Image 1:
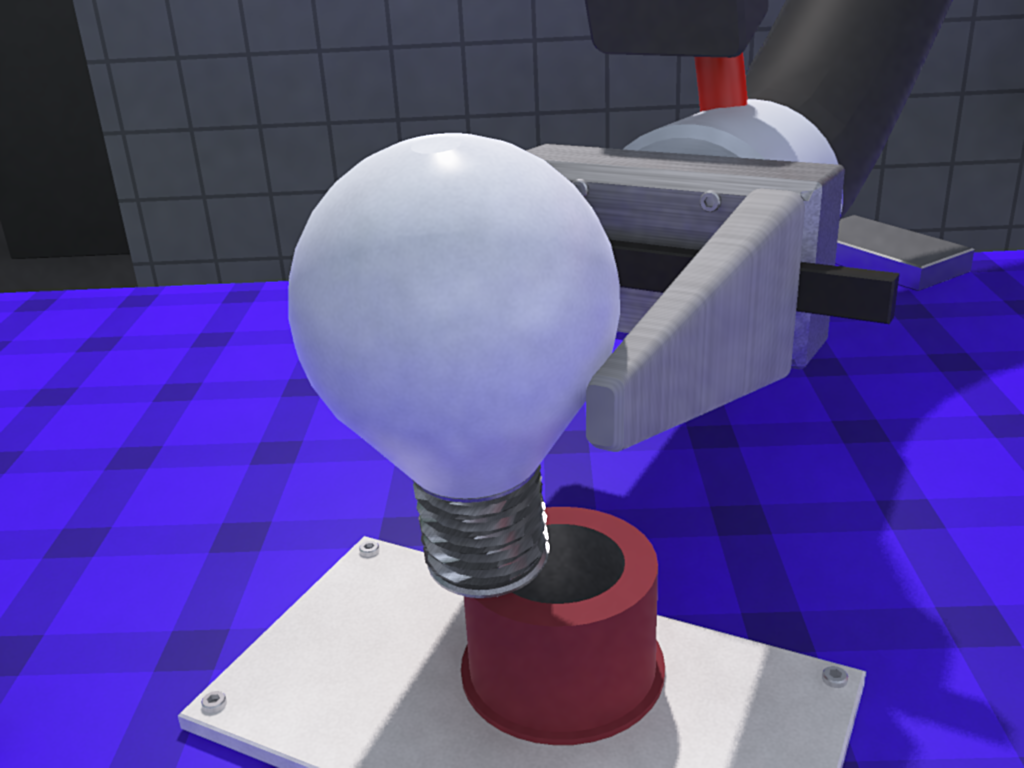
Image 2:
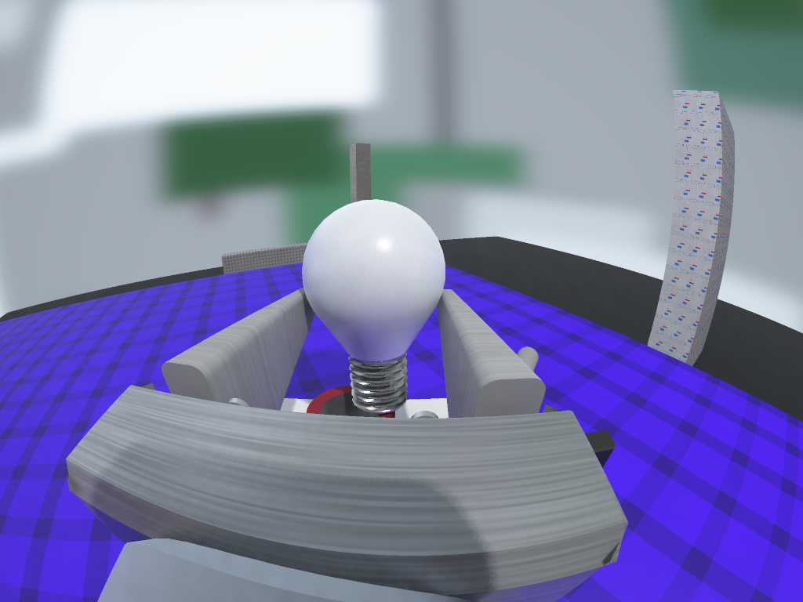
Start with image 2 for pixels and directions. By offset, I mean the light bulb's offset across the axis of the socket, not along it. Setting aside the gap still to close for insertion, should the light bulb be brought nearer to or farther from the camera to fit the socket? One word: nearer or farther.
nearer

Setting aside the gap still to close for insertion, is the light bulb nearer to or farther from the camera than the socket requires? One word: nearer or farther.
farther

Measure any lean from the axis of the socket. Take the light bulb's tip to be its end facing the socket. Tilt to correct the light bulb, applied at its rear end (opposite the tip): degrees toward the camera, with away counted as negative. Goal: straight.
6°

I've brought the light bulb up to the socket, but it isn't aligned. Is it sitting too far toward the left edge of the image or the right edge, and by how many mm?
The right edge, 14.1 mm

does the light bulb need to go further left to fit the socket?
yes

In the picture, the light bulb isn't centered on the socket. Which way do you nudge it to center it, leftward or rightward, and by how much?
Leftward, 14.1 mm
